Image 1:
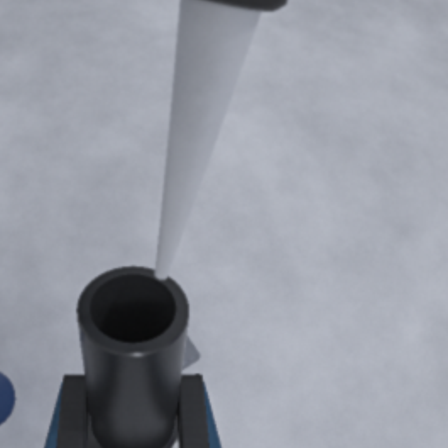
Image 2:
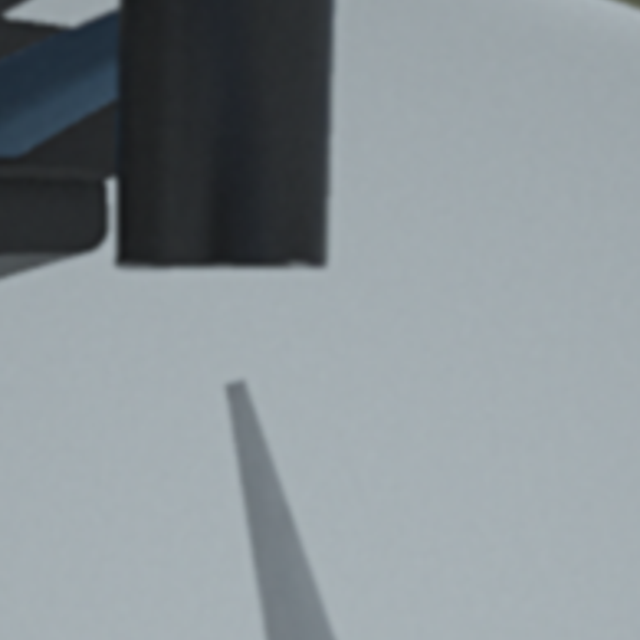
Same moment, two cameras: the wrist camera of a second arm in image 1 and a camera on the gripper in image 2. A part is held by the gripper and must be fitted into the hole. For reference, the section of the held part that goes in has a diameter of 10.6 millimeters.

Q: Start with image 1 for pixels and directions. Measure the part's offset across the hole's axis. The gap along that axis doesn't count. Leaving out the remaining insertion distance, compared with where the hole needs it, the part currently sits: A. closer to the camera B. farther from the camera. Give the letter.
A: A

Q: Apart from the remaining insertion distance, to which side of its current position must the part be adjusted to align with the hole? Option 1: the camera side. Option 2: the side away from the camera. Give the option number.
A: 2

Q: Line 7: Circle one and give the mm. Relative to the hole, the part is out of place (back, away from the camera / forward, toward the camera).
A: Forward, toward the camera, 2.3 mm

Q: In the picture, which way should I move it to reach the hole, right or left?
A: left

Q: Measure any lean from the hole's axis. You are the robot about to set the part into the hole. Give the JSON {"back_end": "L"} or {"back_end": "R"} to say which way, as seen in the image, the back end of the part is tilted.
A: {"back_end": "R"}

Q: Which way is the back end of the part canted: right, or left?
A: It's canted right.

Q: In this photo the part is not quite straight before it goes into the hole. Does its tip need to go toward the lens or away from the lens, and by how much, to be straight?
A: Away from the lens, 12°
